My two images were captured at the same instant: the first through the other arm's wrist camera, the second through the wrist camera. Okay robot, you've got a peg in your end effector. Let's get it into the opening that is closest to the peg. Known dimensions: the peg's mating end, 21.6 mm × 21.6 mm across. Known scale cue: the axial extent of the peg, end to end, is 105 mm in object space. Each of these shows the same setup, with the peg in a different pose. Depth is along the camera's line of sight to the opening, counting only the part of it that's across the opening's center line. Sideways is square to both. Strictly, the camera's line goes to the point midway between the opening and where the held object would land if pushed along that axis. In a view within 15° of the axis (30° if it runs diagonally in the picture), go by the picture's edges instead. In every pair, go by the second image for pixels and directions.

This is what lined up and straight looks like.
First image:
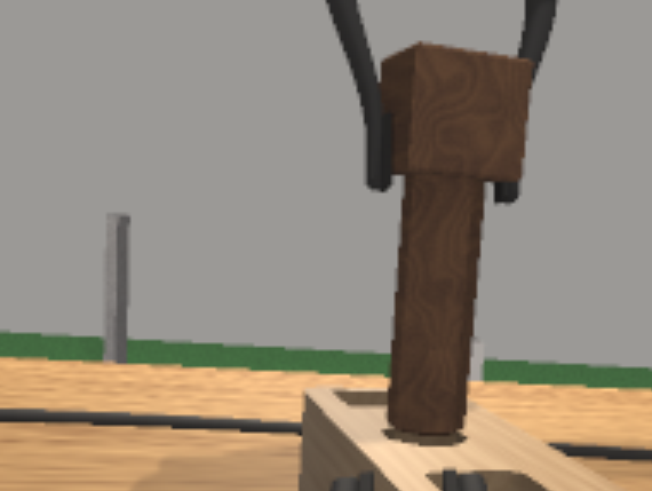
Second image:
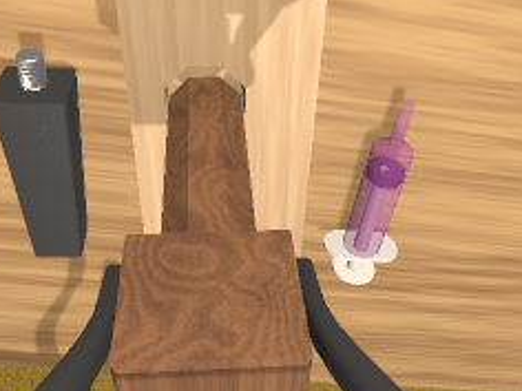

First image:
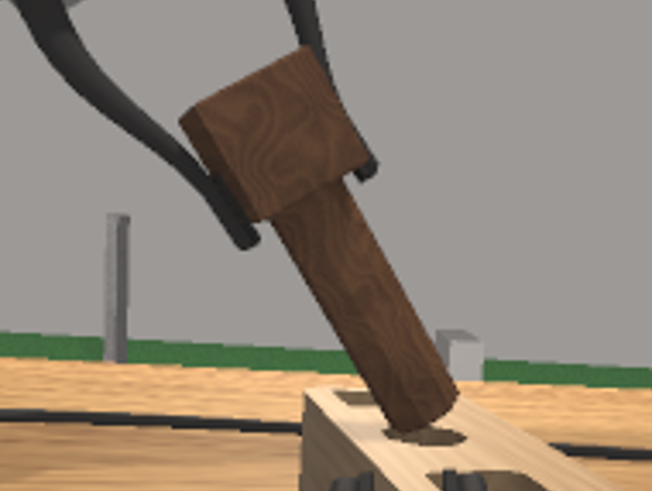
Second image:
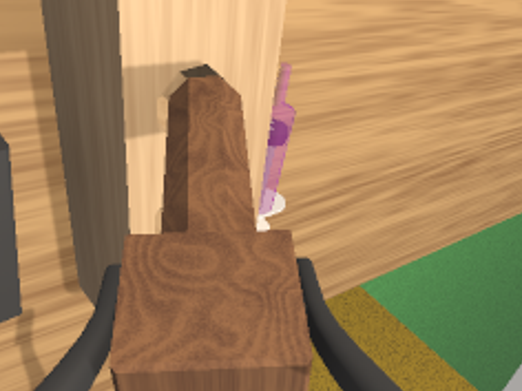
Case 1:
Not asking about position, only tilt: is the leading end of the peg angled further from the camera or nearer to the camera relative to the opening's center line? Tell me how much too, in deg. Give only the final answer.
Further, 25°
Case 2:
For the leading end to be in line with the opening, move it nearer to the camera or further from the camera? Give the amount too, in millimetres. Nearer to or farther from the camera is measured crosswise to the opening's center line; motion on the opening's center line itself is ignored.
Further, 0.8 mm
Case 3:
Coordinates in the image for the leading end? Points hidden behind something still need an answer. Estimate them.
(205, 106)
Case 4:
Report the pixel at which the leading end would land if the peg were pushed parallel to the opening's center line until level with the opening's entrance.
(194, 97)
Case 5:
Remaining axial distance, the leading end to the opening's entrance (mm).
6.3 mm
